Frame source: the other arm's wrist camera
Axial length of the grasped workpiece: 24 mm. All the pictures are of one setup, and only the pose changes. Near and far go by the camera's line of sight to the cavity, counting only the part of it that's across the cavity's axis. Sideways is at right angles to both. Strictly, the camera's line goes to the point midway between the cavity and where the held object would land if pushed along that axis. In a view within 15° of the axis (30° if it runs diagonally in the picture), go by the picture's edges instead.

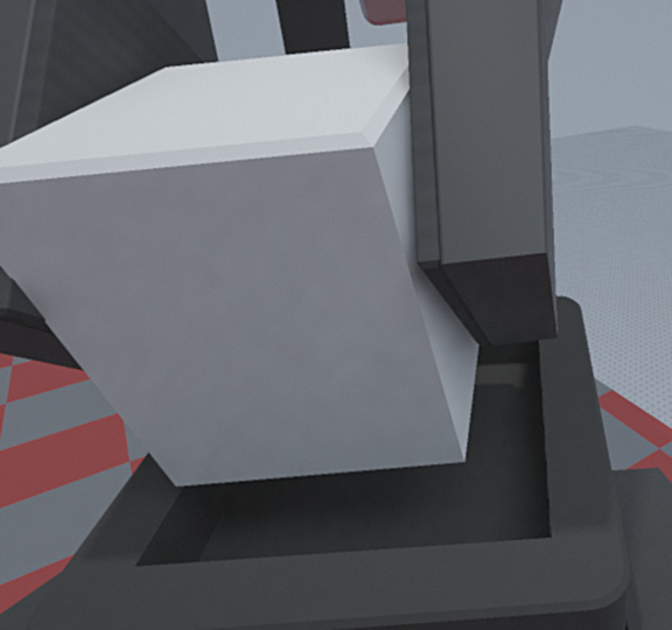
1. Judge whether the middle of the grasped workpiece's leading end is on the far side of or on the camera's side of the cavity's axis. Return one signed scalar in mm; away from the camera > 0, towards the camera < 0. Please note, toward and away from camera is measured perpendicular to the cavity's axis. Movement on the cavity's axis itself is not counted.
+1.5

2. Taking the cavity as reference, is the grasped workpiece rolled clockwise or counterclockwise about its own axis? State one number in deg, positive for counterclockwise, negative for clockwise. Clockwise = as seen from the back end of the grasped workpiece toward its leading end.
-2

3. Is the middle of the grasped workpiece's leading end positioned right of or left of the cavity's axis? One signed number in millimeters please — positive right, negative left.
-1.5

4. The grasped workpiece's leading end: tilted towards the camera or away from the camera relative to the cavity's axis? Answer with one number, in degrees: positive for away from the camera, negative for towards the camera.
+2

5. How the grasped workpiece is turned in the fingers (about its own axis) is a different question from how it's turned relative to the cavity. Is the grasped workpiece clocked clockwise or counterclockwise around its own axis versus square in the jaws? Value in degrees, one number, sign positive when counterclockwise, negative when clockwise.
-2

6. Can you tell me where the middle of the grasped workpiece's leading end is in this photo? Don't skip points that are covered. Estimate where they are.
(357, 379)

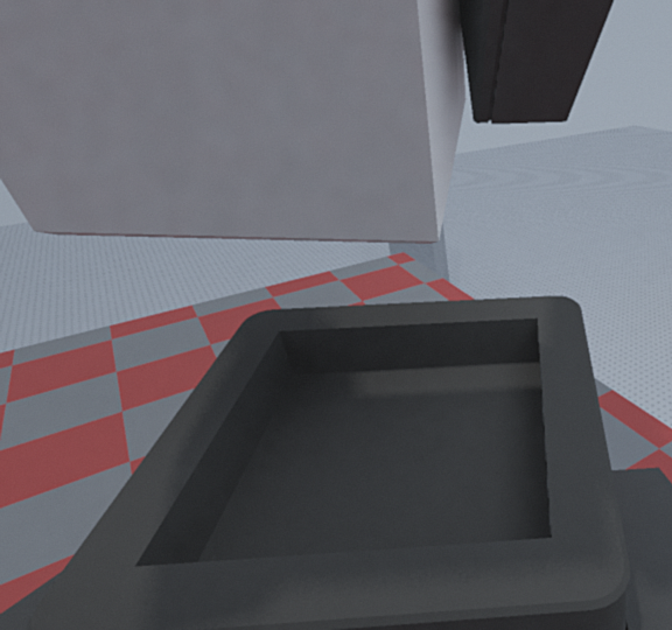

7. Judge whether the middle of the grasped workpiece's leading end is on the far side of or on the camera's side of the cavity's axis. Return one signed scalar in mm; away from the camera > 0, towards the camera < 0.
+1.4

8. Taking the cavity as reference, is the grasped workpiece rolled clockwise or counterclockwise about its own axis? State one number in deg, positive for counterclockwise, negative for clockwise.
-1

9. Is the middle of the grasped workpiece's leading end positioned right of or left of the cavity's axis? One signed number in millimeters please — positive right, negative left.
-1.4

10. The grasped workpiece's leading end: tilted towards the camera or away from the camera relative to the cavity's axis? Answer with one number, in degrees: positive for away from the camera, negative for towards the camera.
+10

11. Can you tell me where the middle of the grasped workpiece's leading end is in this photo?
(300, 158)

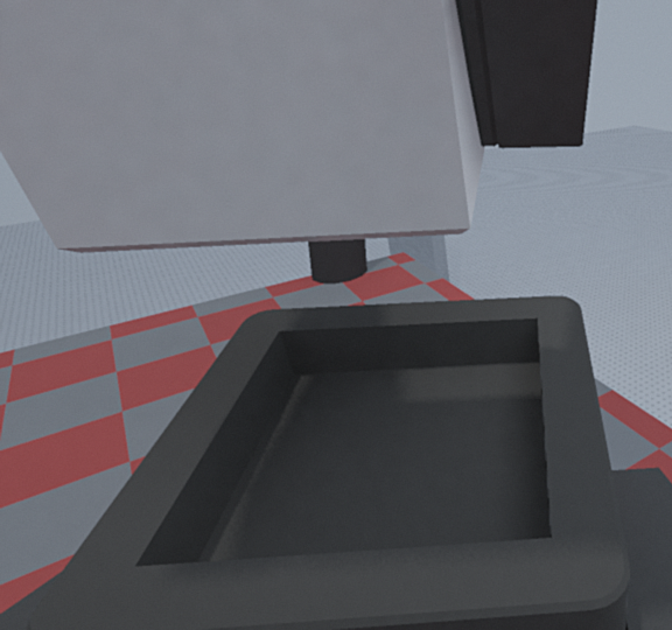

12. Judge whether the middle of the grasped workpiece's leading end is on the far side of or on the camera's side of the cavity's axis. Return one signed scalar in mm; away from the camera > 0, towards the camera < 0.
-0.7

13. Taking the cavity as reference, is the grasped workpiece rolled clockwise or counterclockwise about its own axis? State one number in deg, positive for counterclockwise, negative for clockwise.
-1

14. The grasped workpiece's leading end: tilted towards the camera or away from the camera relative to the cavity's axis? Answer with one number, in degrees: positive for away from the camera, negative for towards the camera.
0

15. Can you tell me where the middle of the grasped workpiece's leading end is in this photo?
(326, 177)

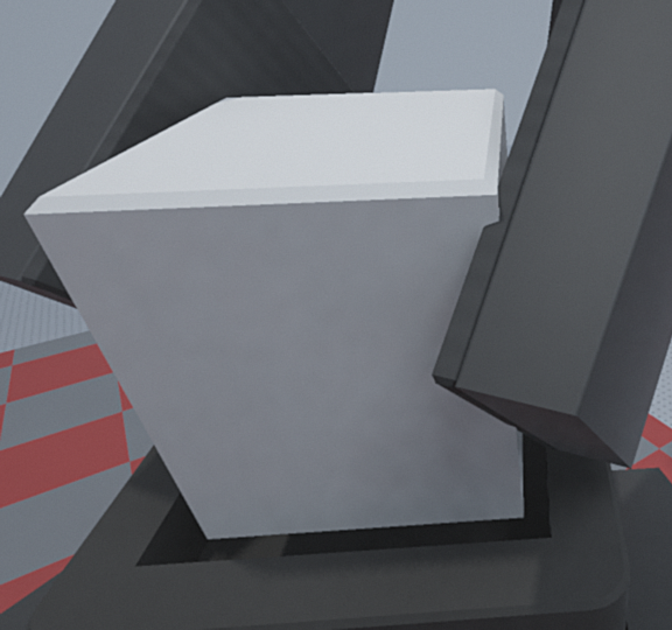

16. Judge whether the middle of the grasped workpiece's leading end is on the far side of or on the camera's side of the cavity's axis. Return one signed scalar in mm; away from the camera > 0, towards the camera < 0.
-3.4

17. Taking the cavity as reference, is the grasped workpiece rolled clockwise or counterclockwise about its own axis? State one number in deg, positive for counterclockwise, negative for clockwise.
0

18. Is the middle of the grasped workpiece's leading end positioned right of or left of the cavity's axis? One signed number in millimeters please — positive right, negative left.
+0.6

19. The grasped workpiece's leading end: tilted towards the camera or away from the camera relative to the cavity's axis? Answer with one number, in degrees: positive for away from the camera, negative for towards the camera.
0

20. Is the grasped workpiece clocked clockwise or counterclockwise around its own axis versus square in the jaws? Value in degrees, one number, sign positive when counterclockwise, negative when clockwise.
+24

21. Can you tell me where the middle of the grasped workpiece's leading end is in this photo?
(395, 424)

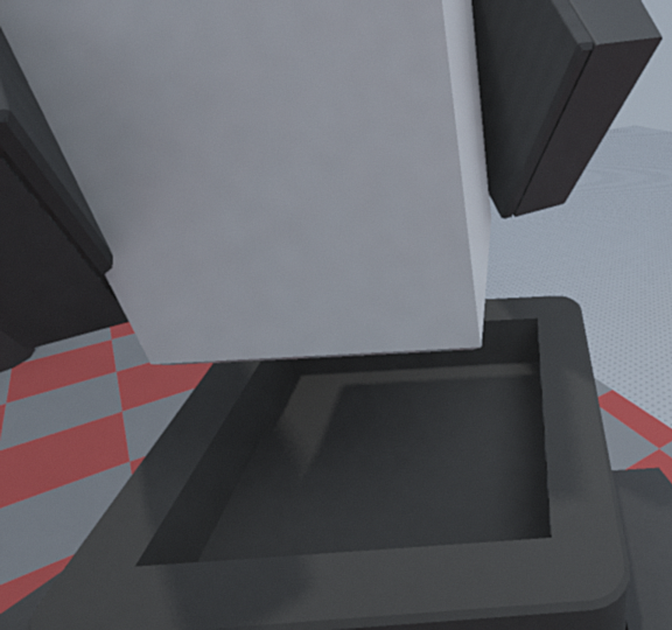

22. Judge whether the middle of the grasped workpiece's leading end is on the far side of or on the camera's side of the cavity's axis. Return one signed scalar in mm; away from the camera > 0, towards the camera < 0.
+2.2

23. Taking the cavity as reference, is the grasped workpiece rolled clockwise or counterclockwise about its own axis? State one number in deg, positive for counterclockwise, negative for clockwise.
0

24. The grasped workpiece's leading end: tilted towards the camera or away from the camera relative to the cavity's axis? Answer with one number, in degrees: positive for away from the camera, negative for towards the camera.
0

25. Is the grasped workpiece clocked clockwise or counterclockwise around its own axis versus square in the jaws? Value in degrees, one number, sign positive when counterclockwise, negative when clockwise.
-30

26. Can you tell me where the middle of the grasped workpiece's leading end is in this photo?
(357, 283)

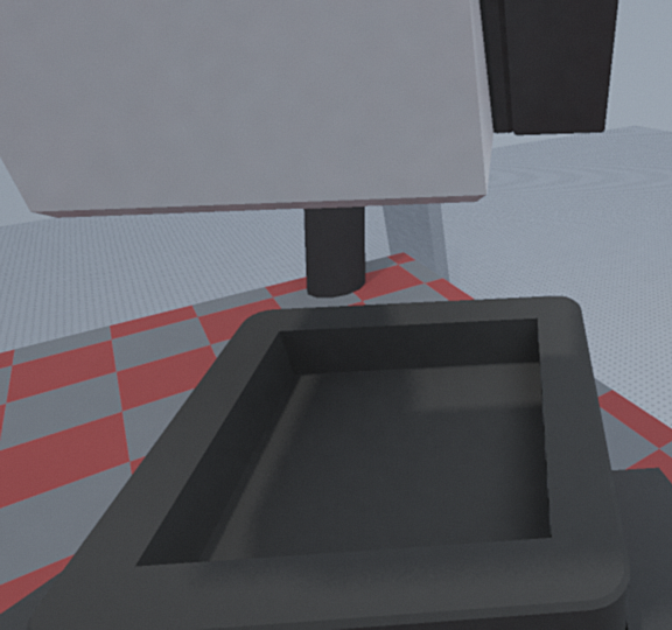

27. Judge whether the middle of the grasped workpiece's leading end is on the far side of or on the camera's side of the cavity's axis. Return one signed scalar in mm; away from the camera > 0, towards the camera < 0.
-2.3

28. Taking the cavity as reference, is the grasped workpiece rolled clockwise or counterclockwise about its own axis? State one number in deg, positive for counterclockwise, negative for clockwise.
0

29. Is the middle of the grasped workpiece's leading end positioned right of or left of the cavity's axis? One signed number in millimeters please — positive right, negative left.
+0.3

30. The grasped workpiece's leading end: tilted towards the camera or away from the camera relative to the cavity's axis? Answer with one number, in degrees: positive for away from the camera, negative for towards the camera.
0

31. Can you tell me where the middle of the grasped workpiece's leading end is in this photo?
(327, 149)

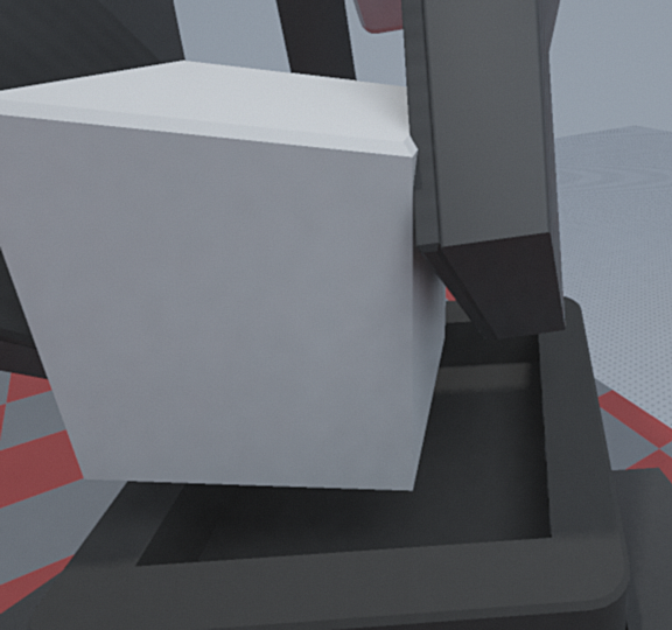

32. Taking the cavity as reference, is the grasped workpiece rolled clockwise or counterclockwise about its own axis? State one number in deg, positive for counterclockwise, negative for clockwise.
0

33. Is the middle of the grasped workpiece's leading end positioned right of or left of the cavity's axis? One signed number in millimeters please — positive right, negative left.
-5.9

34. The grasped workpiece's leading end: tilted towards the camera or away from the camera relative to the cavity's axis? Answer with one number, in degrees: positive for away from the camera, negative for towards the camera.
-1

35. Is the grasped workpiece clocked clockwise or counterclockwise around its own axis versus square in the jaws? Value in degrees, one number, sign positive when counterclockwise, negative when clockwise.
+1

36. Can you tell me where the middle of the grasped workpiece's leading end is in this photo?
(304, 398)

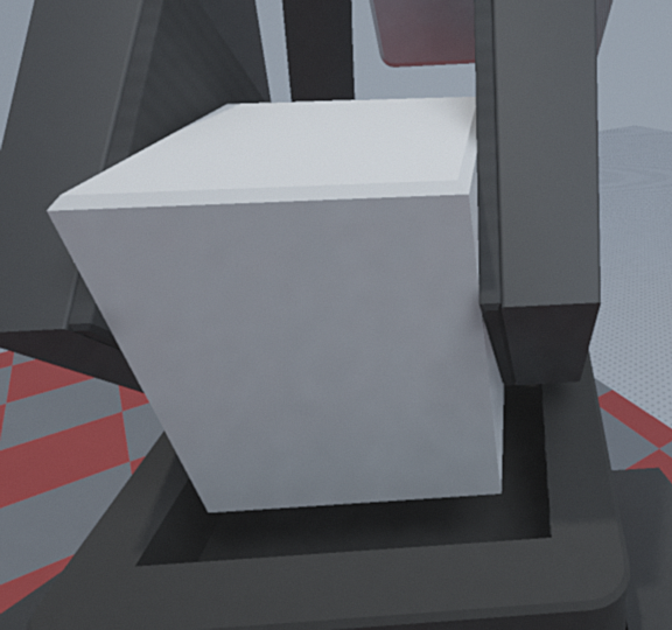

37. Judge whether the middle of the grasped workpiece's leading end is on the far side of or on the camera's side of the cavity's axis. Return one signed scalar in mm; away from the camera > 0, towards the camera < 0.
0.0

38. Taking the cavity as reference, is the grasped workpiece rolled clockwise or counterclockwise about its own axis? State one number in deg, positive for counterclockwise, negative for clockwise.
0

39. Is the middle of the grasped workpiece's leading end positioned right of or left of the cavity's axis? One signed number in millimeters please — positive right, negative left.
0.0

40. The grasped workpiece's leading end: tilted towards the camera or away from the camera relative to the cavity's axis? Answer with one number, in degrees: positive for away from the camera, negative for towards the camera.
0

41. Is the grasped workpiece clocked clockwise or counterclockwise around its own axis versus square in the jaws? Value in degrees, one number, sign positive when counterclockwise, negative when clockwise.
0

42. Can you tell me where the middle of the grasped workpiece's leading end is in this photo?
(385, 410)
